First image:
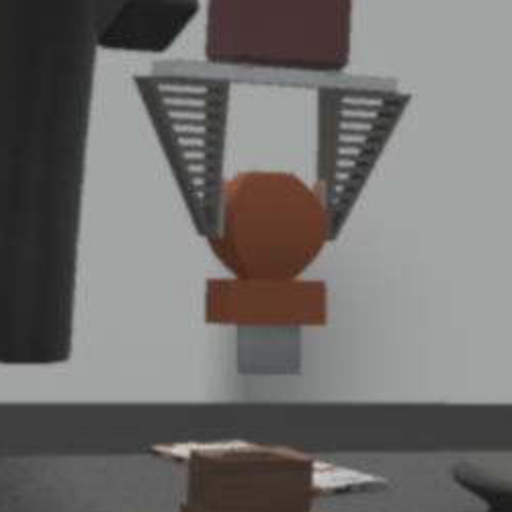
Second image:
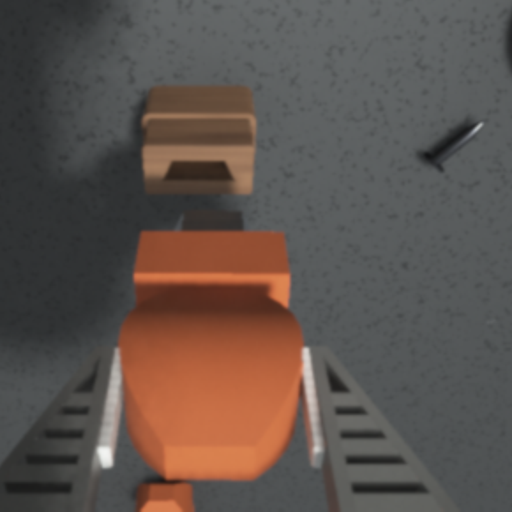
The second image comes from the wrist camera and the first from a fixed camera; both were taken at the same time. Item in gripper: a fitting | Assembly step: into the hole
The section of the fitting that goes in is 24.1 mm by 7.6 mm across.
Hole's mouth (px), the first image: [251, 453]
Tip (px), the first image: [265, 374]
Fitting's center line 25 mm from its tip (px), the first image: [265, 301]
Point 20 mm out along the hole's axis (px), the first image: [254, 395]
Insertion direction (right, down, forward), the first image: [-0.06, 1.00, -0.05]
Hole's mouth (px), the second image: [198, 171]
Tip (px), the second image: [212, 220]
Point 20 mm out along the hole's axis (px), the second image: [196, 210]
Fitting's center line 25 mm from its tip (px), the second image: [212, 280]
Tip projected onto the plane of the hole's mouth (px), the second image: [212, 166]
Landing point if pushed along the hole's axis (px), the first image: [261, 452]
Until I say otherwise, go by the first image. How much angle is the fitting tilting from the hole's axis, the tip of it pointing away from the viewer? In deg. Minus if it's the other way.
-4
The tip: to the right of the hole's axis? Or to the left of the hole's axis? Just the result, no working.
Right
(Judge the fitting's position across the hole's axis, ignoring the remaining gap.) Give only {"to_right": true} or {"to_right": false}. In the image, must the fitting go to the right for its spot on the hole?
{"to_right": false}
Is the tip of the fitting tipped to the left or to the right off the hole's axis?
Right
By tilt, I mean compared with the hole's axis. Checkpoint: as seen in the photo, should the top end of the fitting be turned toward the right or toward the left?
right
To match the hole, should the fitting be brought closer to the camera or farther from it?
Closer
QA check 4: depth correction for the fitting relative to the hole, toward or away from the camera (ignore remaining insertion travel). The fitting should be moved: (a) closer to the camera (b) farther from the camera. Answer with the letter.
a
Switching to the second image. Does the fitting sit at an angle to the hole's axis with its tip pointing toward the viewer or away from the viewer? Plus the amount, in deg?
5° away
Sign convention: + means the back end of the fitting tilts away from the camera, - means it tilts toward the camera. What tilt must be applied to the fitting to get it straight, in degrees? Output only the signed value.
+5
